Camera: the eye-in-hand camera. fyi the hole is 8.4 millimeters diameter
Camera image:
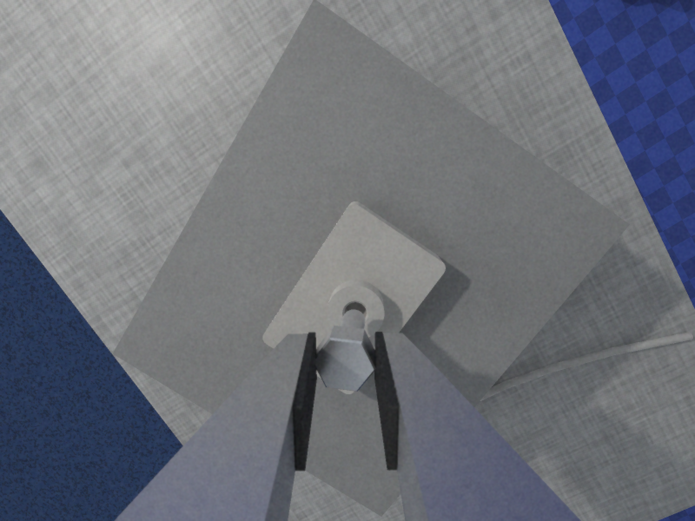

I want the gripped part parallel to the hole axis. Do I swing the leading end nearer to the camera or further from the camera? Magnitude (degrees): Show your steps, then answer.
Leading end at [354, 319]
30 mm back along its center line: [344, 361]
If it were straight, that would be at [350, 357]
The difference has a component of 4.8 px further from the camera
At about 3.21 px/mm, that's 4.8 / 3.21 = 1.5 mm
Its rear end leans asin(1.5 / 30) = 3° that way, so its leading end points nearer to the camera
Answer: further, 3°

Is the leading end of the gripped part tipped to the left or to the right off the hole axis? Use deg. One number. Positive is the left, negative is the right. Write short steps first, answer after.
Leading end at [354, 319]
30 mm back along its center line: [344, 361]
If it were straight, that would be at [350, 357]
The difference has a component of 5.3 px to the left
At about 3.5 px/mm, that's 5.3 / 3.5 = 1.5 mm
Its rear end leans asin(1.5 / 30) = 3° that way, so its leading end points to the right
Answer: -3

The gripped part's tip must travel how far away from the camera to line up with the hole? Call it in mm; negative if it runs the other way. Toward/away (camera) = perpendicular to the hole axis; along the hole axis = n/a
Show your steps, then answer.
Leading end at [354, 319], hole at [355, 313]
Gap along the axis ≈ 9.0 mm
Pushed straight in, it lands at [355, 310]
Its miss has a component of 2.7 px nearer to the camera
Scale that way ≈ 2.5 px/mm
Offset = 2.7 / 2.5 = 1.1 mm
Answer: 1.1
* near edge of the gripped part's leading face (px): [355, 310]
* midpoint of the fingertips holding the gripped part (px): [345, 355]
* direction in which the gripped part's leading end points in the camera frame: [0.11, -0.26, 0.96]
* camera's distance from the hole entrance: 15.6 cm
